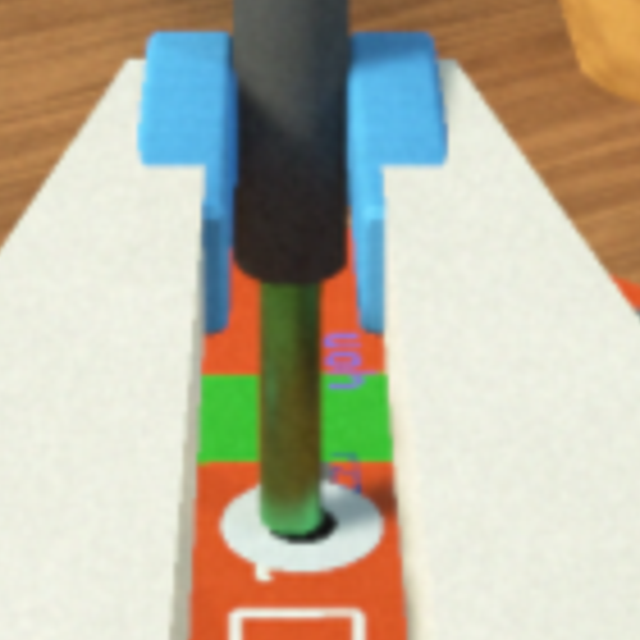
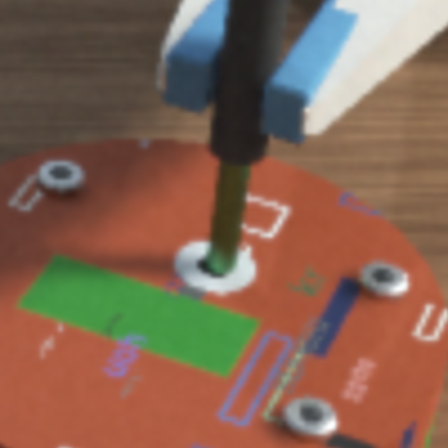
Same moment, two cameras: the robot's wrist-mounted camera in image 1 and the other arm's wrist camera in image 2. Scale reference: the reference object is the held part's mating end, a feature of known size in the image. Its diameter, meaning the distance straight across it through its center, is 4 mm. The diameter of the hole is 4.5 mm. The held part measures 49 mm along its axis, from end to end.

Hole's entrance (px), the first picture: (302, 524)
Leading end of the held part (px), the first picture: (290, 524)
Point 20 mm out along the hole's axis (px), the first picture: (302, 230)
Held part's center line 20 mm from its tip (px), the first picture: (291, 229)
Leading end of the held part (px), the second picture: (220, 266)
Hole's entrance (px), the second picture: (215, 266)
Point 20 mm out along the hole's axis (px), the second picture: (233, 135)
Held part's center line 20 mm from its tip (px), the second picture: (239, 135)
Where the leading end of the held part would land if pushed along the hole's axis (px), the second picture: (220, 267)
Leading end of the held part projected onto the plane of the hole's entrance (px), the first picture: (290, 526)

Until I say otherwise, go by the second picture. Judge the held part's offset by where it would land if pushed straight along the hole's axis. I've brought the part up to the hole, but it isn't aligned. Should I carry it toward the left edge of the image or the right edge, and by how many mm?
The left edge, 0.7 mm

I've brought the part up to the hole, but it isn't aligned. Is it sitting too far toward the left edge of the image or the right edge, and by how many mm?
The right edge, 0.7 mm

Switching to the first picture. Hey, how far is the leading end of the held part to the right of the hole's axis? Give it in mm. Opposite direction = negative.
-0.7

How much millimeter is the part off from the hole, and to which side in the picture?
0.7 mm to the left
